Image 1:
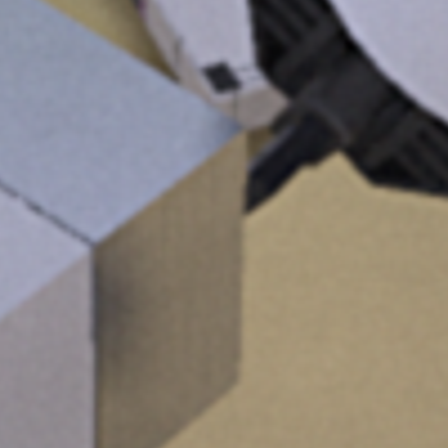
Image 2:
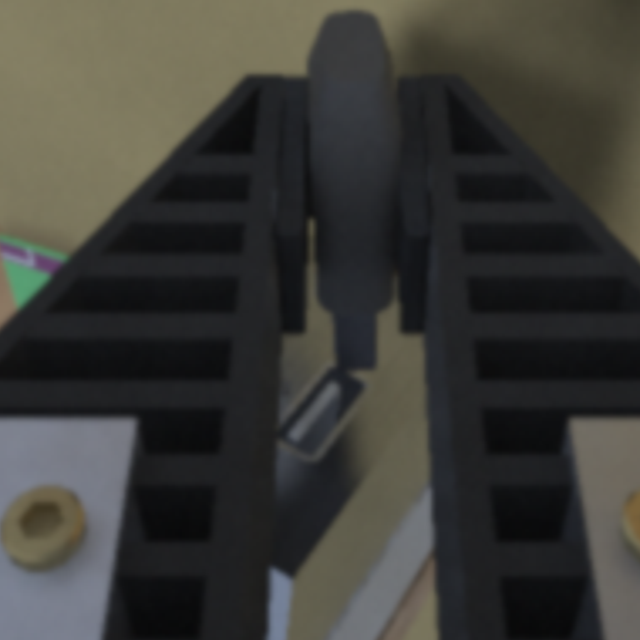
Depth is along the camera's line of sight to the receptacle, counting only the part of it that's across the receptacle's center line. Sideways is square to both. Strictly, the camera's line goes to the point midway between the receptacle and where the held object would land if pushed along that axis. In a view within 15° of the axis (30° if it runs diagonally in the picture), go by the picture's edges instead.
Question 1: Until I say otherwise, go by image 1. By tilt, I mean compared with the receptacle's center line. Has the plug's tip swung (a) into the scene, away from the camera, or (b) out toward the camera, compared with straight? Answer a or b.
a

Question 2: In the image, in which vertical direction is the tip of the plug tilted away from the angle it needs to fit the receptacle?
Down

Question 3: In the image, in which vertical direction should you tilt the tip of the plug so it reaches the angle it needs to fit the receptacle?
Up

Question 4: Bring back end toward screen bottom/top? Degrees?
Toward screen bottom, 5.9°

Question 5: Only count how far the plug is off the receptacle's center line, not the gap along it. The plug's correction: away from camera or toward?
Toward the camera.

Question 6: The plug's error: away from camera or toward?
Away from the camera.

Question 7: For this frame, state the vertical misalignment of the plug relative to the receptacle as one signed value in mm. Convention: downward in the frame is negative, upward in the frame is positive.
-3 mm

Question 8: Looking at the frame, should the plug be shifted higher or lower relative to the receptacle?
Higher
